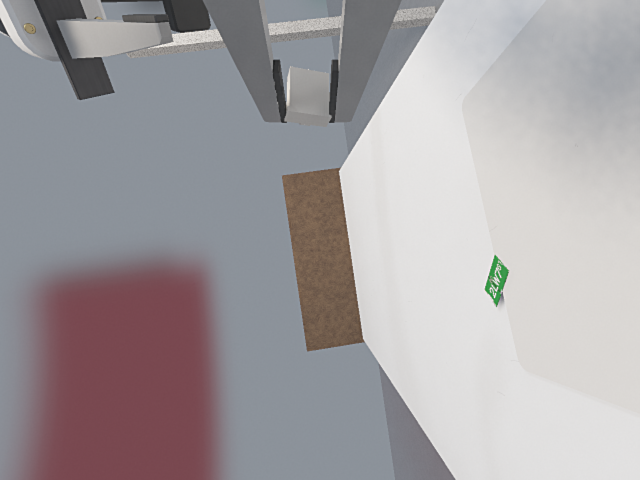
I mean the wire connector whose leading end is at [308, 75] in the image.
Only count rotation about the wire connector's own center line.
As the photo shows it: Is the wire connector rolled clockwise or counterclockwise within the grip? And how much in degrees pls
Clockwise, 14 degrees

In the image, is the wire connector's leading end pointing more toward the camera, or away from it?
Away

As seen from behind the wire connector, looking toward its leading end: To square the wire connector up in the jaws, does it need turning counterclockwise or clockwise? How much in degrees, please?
Counterclockwise, 14 degrees

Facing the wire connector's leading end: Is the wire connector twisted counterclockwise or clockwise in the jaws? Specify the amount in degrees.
Counterclockwise, 14 degrees

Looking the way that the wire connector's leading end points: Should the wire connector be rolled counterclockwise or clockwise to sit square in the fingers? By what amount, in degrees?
Counterclockwise, 14 degrees
